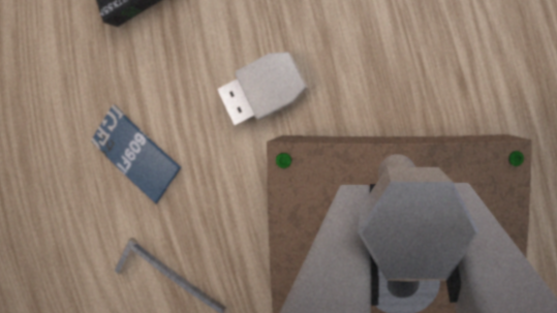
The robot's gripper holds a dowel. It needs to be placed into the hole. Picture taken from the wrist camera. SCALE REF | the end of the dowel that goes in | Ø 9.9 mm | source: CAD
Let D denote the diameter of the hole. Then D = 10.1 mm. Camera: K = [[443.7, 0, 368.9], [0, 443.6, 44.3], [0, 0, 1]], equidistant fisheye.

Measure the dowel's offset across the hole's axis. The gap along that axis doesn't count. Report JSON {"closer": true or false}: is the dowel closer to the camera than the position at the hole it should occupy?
{"closer": true}
